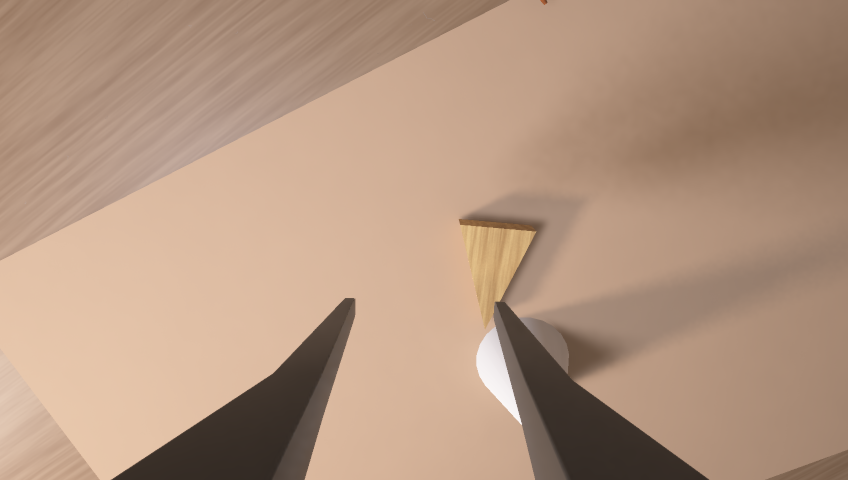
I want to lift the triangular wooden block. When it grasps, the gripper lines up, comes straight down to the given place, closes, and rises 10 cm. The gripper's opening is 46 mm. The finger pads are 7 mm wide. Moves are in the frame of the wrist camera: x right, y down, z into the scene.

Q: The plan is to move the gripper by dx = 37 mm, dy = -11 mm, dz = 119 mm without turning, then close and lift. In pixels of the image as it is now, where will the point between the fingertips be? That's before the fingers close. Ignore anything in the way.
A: (489, 261)

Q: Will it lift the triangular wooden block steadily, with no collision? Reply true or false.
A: true
